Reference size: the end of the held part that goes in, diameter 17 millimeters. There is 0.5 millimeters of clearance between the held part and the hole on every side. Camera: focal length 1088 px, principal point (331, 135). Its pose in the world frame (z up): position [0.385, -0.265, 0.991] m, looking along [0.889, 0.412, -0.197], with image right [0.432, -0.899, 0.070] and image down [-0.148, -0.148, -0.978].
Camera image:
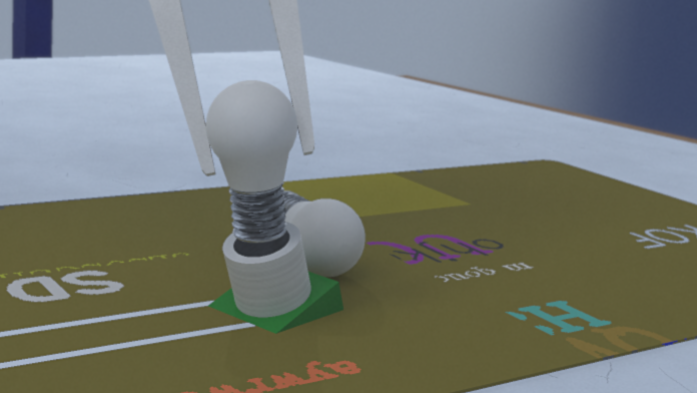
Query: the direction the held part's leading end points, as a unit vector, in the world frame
[0.17, -0.05, -0.98]
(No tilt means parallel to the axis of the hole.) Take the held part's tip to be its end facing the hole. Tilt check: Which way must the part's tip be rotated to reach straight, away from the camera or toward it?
The tip must be rotated 7° away from the camera.
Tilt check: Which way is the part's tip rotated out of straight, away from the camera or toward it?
The tip is rotated 7° toward the camera.
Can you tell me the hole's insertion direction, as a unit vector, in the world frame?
[0.33, -0.09, -0.94]
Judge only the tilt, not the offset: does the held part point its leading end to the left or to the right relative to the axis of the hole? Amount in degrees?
left, 7 degrees
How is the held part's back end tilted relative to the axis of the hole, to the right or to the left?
right
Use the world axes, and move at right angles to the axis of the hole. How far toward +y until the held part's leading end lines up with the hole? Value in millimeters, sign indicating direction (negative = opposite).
0.1
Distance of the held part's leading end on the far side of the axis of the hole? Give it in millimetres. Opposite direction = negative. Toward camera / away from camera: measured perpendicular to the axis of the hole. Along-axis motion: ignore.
0.0
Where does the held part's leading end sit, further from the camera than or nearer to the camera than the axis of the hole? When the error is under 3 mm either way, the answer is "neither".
neither
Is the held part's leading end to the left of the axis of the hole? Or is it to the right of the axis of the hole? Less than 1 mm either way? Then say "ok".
ok
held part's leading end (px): (260, 232)
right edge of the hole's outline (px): (289, 234)
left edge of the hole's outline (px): (233, 247)
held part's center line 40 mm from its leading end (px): (250, 109)
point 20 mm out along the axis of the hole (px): (249, 185)
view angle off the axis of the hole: 59 degrees
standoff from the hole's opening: 3.1 mm
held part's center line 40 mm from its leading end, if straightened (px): (234, 117)
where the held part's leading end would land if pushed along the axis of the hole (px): (261, 241)
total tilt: 10 degrees
